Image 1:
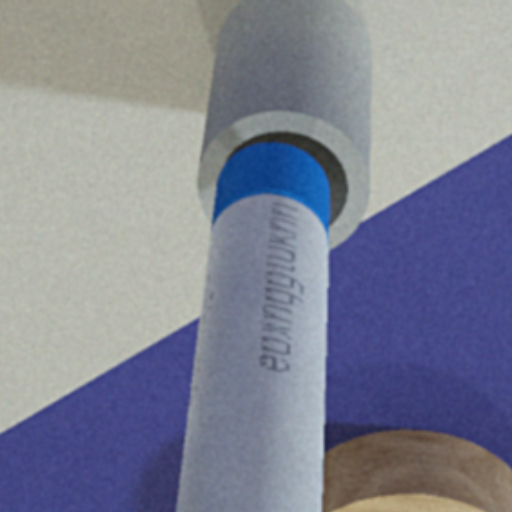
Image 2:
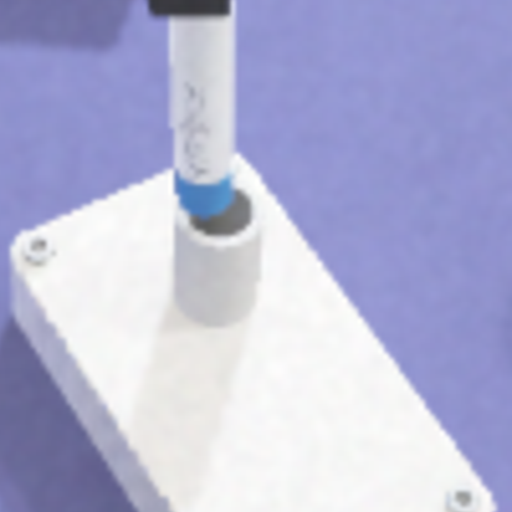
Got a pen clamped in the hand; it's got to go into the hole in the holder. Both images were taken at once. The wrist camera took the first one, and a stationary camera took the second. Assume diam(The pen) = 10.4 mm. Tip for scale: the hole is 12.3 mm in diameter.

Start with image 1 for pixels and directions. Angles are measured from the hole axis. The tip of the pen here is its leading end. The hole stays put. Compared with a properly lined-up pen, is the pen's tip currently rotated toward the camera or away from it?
The tip is rotated 3° away from the camera.
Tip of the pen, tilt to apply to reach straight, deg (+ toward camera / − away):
3°
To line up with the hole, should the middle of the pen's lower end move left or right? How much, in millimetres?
Right, 1.0 mm
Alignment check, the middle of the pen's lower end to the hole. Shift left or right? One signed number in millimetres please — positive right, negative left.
1.0
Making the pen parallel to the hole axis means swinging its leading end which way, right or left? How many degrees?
0 degrees
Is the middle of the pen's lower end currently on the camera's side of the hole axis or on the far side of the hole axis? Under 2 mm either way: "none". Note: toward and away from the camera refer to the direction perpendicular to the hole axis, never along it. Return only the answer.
Camera's side
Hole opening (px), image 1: (283, 187)
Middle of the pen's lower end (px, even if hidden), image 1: (273, 187)
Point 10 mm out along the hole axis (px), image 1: (278, 247)
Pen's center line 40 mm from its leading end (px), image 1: (253, 455)
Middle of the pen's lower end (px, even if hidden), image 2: (204, 197)
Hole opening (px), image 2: (219, 210)
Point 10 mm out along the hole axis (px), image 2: (221, 176)
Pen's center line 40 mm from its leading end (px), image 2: (201, 47)
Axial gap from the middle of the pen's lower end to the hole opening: 4.4 mm
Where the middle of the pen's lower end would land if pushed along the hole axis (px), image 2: (203, 212)
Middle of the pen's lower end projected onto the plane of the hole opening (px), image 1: (275, 162)
